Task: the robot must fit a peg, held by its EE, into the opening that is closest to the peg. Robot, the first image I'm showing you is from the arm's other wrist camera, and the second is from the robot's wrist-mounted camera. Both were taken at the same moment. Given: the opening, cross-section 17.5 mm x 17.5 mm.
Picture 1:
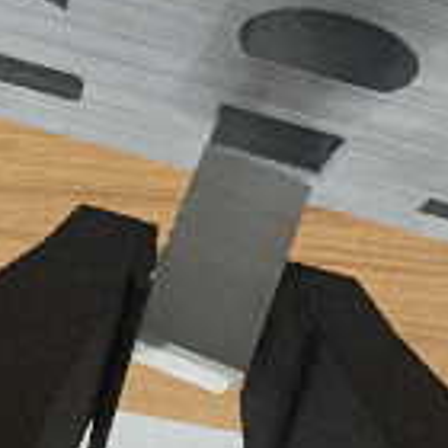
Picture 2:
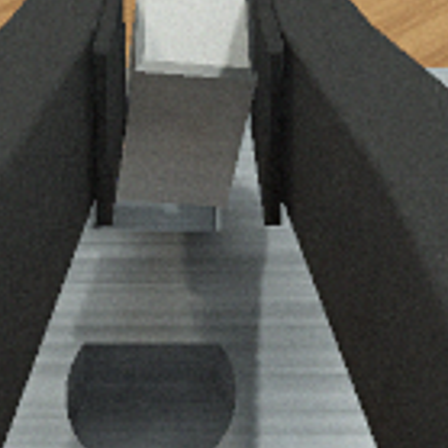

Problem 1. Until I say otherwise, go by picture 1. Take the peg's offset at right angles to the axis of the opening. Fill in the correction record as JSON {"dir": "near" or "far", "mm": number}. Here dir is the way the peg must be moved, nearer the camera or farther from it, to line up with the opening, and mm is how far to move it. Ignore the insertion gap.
{"dir": "far", "mm": 3.0}
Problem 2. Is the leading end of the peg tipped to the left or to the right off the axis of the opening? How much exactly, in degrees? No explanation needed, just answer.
7° right
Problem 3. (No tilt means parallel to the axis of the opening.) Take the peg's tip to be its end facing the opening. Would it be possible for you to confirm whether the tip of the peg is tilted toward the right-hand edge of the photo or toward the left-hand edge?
It is tilted toward the right-hand edge.
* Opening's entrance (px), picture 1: [273, 144]
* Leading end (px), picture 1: [251, 176]
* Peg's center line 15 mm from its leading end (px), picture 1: [214, 274]
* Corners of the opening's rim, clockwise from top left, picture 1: [224, 106], [346, 140], [317, 178], [206, 147]
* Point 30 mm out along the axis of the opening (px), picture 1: [226, 345]
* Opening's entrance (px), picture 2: [155, 175]
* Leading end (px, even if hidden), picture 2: [170, 162]
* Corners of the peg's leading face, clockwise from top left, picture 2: [126, 122], [215, 129], [217, 205], [123, 198]
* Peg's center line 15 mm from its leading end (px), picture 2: [183, 94]
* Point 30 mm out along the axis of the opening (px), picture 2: [152, 36]
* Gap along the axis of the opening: 0.0068 m
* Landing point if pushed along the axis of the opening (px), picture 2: [171, 191]
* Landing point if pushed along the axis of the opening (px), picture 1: [261, 133]
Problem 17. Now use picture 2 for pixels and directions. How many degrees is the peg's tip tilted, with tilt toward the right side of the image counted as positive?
-7°
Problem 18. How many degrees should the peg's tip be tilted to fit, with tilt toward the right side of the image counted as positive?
7°
